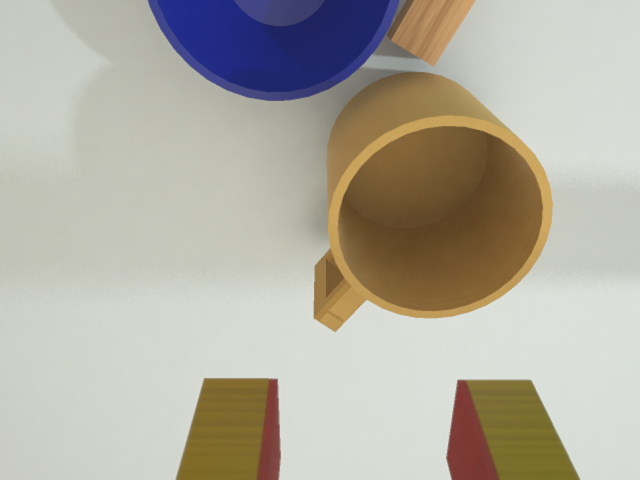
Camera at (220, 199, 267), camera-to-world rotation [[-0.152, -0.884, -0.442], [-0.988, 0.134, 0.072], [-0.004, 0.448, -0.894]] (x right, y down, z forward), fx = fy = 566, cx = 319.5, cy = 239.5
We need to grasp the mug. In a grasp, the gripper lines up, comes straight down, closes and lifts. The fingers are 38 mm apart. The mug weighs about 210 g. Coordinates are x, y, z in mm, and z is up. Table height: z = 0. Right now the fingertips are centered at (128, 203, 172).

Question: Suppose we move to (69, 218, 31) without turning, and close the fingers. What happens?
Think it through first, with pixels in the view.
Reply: Open fingertips: (292, 299) and (369, 300)
Their height above the table: 31 mm
Way in: clear.
The fingers overlap it by 37 mm from their tips.
They meet a corner or a slope.
That's too steep for friction to hold.
Answer: It slips out as the fingers close.

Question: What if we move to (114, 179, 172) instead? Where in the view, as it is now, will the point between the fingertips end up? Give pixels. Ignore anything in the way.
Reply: (476, 451)

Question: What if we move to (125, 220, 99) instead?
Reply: (302, 273)

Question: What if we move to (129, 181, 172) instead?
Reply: (464, 404)

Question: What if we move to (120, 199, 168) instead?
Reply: (383, 427)

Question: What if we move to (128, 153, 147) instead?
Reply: (555, 323)

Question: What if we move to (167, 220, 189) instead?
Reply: (242, 329)

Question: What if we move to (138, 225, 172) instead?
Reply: (258, 394)
